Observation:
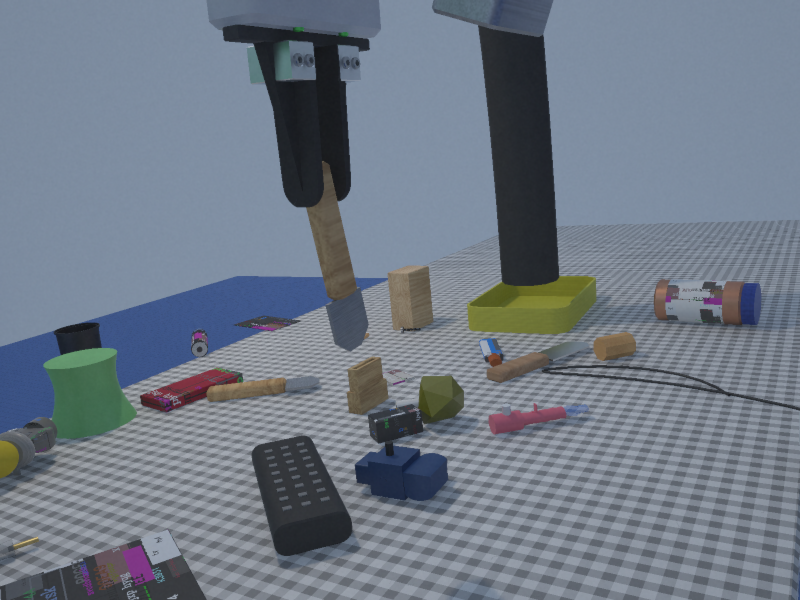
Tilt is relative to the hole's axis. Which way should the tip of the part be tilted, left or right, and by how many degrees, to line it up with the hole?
Left, 6 degrees
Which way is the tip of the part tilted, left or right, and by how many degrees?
Right, 6 degrees
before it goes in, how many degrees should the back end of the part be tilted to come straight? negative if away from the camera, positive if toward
-4°
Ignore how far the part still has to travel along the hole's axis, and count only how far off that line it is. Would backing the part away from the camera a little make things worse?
No
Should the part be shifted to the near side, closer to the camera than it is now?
No
